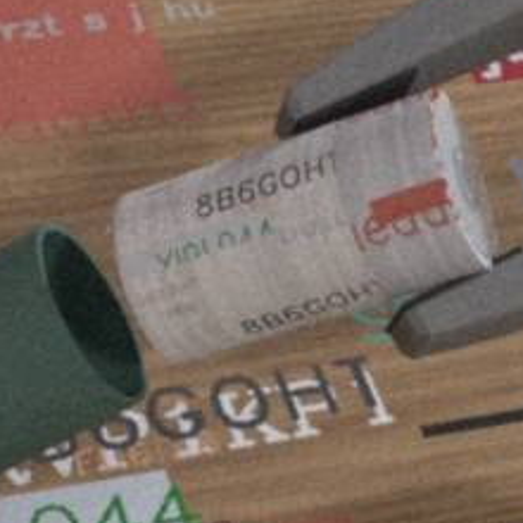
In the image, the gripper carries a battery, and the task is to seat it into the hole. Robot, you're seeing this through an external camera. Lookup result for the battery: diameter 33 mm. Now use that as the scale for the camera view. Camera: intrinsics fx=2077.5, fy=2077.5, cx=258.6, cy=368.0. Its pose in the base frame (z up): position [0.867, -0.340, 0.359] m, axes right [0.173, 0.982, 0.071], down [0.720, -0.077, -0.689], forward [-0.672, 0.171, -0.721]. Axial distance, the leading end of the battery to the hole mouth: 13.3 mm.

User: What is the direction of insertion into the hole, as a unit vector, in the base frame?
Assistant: [0.00, -0.84, -0.54]

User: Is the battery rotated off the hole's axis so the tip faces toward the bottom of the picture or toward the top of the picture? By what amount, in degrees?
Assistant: 9 degrees up

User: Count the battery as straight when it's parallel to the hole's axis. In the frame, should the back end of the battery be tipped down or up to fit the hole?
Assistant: up

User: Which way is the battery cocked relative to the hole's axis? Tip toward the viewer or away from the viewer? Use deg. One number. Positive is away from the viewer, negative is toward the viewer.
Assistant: +5

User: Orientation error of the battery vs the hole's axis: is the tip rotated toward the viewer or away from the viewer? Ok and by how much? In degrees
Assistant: 5 degrees away

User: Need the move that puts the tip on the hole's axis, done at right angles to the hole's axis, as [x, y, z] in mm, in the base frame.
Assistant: [0.2, 0.1, -0.1]

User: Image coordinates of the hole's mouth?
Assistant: x=93, y=313

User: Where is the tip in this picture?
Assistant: x=154, y=279

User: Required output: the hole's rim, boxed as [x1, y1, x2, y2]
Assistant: [41, 230, 142, 397]

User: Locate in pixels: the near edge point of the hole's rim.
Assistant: x=67, y=327

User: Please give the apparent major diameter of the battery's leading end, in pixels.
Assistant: 179

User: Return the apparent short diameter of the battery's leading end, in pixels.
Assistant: 62

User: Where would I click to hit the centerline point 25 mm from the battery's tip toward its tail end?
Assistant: x=277, y=239

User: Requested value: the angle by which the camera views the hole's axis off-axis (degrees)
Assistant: 72

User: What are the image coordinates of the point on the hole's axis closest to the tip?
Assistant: x=154, y=281

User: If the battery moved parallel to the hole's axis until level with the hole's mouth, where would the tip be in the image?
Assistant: x=92, y=312
